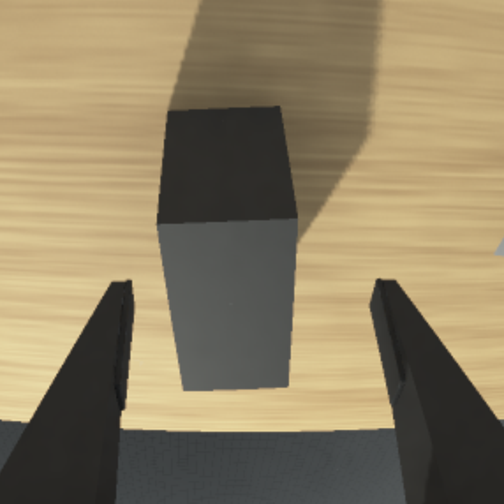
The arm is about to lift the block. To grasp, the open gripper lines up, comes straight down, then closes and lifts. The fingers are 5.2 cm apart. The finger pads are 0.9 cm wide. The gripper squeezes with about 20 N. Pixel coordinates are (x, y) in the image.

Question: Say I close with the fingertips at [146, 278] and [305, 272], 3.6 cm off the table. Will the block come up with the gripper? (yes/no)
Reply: yes
